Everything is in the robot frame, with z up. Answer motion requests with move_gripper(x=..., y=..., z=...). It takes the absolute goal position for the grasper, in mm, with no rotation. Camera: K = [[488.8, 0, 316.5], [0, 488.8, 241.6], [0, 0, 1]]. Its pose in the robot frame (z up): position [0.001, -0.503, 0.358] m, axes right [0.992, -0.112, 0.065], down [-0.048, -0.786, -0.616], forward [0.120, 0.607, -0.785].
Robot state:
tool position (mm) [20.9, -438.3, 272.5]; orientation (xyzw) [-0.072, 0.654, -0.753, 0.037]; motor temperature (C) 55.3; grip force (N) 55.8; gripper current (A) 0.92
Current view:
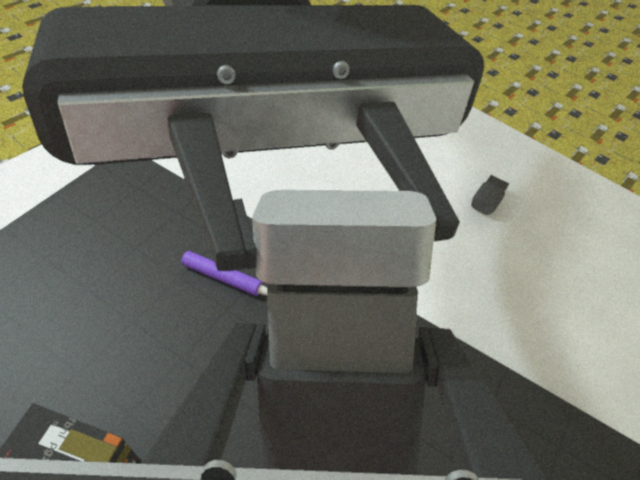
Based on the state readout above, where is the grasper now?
[20.9, -438.3, 272.5]
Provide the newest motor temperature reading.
55.3 C
